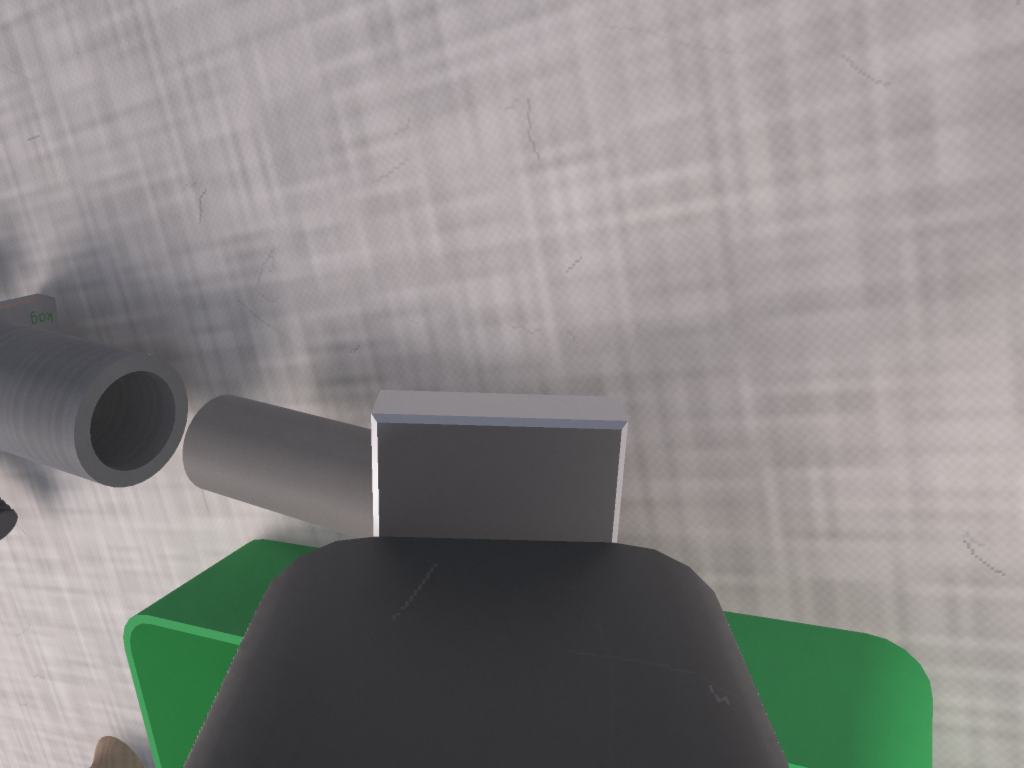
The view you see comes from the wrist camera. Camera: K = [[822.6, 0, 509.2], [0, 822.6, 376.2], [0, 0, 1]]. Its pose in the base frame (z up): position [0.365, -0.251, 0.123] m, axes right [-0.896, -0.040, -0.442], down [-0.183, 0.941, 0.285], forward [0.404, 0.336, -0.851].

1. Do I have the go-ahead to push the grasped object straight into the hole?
Yes. It's lined up and straight, so push it straight in.

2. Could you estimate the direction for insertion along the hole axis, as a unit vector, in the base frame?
[1.00, 0.00, 0.00]

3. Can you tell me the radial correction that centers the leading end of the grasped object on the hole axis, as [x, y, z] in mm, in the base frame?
[0.0, 0.8, 0.2]

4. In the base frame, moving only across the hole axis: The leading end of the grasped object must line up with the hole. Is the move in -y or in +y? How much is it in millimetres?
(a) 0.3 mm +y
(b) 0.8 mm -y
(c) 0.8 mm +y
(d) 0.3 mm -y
c

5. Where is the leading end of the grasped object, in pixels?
(214, 440)

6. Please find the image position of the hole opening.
(135, 421)

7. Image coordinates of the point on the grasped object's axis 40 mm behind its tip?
(345, 477)

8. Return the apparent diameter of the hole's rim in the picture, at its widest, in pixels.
104 px

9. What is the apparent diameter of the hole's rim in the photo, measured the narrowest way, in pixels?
80 px

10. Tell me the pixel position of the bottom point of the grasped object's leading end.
(201, 479)

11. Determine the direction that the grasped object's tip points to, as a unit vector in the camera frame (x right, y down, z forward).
[-0.90, -0.18, 0.41]

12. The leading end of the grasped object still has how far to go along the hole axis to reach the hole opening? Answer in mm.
27.7 mm

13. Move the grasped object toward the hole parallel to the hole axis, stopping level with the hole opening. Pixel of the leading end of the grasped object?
(135, 417)
